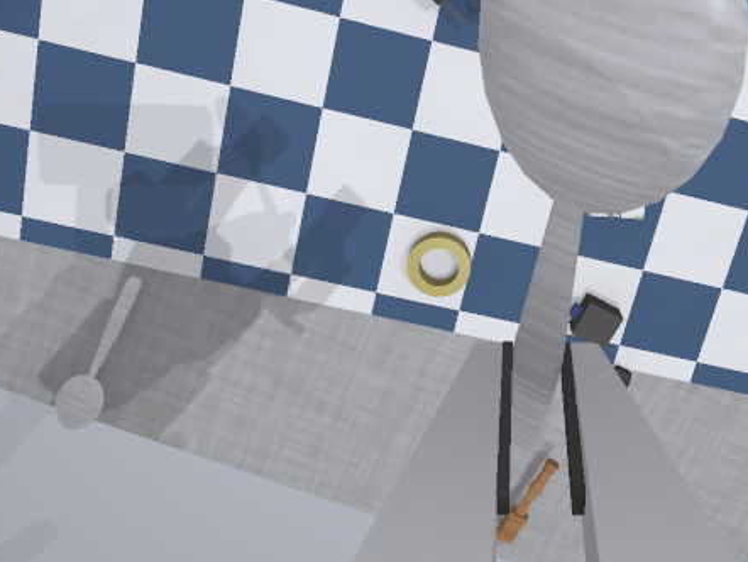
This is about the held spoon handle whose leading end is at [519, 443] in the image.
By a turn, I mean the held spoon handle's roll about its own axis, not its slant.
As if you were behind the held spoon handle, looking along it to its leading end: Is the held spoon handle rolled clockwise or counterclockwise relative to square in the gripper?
clockwise
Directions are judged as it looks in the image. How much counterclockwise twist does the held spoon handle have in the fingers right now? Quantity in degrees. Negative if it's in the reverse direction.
-27
